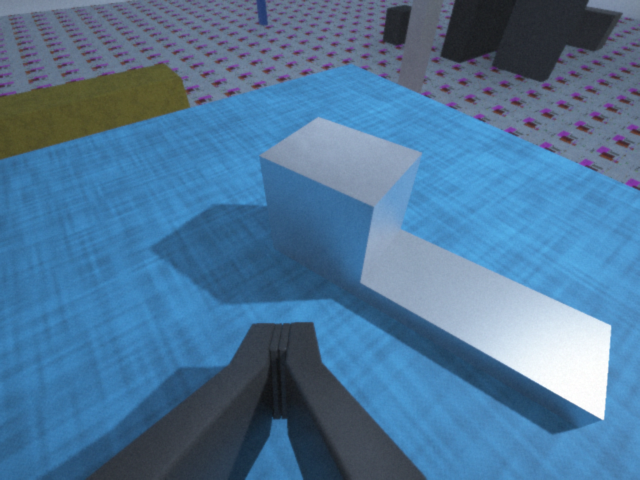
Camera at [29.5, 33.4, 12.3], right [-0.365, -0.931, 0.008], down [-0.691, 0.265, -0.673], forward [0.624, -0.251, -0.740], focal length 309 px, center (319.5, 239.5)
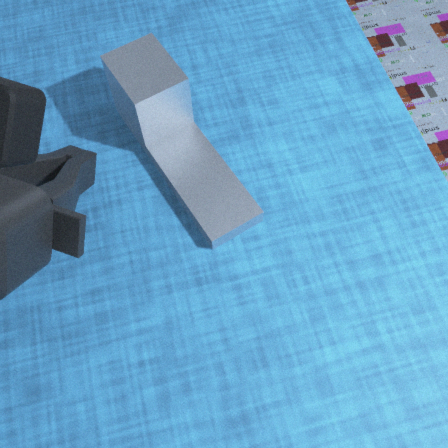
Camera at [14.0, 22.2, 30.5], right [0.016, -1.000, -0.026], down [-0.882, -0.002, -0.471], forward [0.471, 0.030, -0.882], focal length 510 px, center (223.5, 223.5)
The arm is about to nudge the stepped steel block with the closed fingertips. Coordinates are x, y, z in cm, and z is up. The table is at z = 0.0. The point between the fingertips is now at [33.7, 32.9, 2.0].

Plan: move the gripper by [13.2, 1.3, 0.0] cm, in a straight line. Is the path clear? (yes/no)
yes
